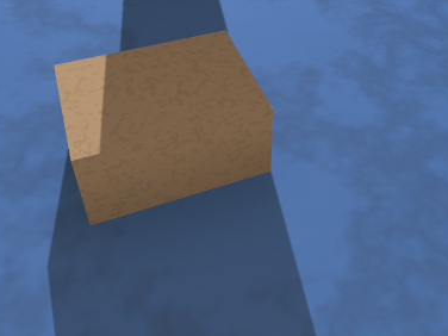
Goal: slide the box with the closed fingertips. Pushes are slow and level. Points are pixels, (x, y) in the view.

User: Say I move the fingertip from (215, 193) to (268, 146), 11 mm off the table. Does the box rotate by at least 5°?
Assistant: Yes.
